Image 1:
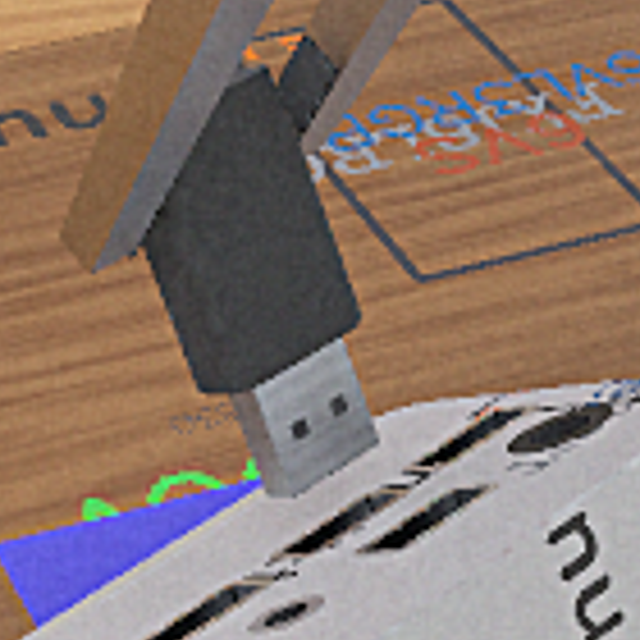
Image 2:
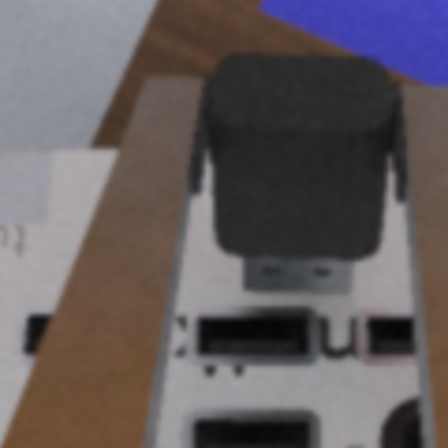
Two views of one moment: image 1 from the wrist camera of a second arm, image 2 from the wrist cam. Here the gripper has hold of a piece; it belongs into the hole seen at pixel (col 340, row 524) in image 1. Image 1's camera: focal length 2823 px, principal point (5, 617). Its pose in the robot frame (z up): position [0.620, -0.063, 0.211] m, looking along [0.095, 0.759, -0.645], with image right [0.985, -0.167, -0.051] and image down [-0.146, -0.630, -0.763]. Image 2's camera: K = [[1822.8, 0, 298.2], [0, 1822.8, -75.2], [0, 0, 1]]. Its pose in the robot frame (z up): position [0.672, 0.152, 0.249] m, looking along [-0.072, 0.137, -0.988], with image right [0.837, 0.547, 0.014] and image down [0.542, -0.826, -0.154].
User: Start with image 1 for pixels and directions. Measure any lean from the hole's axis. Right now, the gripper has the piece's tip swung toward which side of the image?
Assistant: Left

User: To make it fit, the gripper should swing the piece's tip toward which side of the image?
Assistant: Right

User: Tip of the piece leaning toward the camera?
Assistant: No

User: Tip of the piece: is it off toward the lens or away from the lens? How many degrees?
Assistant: Away from the lens, 2°

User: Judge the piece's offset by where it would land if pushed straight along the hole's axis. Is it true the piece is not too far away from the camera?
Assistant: No

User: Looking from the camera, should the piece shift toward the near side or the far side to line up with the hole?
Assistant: Near side
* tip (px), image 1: (324, 470)
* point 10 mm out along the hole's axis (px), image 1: (301, 428)
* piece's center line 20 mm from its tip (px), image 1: (253, 281)
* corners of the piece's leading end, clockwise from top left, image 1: (265, 498), (352, 443), (382, 443), (295, 499)
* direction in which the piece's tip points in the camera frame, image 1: [0.37, 0.88, 0.29]
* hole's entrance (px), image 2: (252, 335)
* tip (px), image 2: (297, 275)
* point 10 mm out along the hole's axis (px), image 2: (252, 291)
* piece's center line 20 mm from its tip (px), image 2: (299, 186)
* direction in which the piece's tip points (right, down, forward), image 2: [-0.01, 0.60, 0.80]
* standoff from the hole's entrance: 3.6 mm
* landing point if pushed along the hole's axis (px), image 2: (297, 291)
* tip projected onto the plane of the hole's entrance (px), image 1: (337, 503)
